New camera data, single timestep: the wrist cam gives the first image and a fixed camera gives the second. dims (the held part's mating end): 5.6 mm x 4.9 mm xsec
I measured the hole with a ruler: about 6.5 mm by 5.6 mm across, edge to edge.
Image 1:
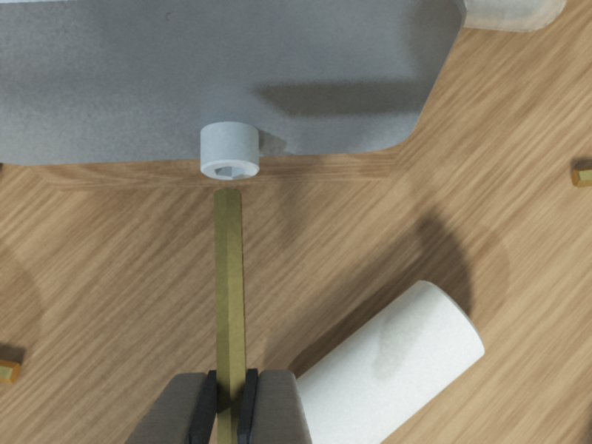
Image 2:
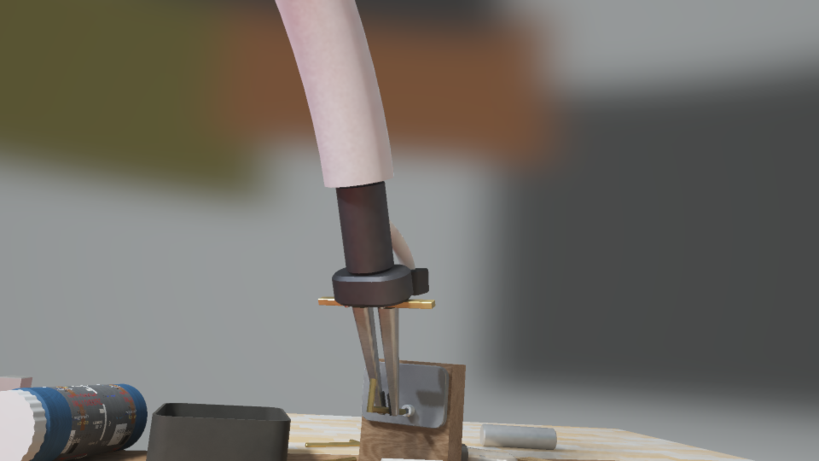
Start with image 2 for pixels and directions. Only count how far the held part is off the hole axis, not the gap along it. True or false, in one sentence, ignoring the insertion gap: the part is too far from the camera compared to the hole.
True, it is too far from the camera.
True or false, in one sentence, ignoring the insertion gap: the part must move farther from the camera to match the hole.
False, it must not move farther from the camera.
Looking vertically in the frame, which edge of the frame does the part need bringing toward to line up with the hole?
The top edge
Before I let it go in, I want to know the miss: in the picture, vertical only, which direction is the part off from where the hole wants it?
Down
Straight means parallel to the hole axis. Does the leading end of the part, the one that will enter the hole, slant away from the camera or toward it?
away
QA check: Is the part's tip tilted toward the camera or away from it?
The tip is tilted 2° away from the camera.
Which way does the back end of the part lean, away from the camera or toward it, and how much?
Toward the camera, 2 degrees.
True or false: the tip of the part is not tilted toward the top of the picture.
True
